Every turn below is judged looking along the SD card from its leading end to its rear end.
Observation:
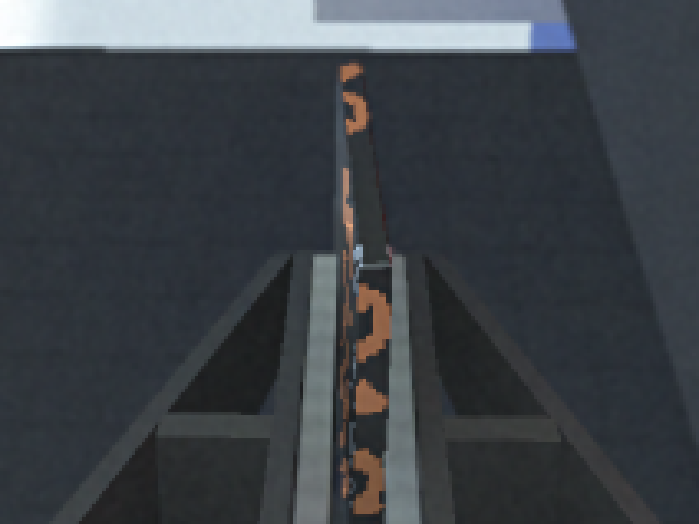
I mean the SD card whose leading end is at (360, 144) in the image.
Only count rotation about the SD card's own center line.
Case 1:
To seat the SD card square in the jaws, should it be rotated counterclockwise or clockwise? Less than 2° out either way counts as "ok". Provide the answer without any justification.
clockwise
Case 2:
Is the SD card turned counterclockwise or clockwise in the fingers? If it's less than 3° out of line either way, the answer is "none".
counterclockwise
